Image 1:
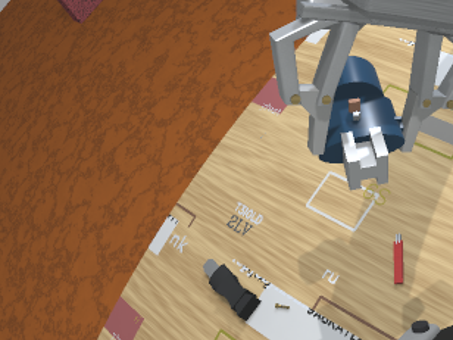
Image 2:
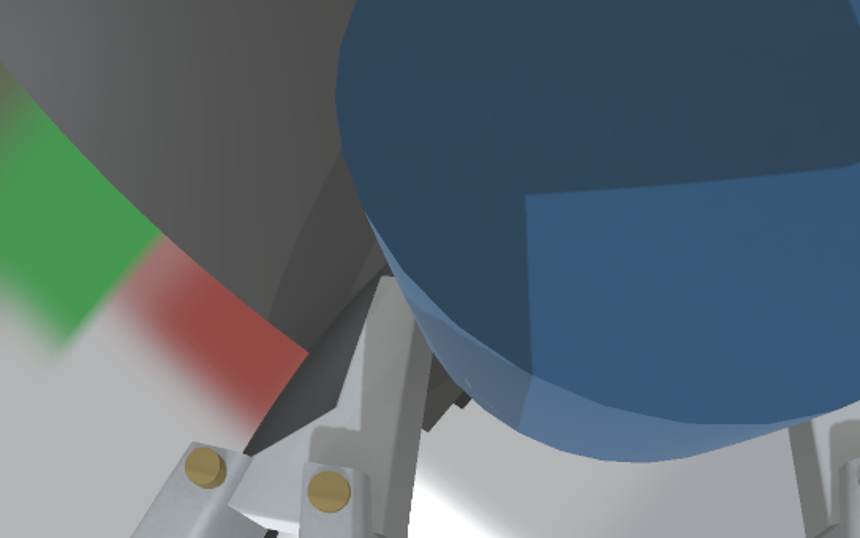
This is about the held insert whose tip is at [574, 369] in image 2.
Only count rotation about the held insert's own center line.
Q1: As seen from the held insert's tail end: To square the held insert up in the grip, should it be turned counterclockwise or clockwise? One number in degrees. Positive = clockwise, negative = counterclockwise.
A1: -19
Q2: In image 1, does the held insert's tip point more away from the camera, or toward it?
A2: toward
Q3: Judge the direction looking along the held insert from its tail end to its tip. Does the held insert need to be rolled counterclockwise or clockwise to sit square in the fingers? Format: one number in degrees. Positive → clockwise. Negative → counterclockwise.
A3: -19
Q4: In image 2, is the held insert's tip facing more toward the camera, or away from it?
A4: away
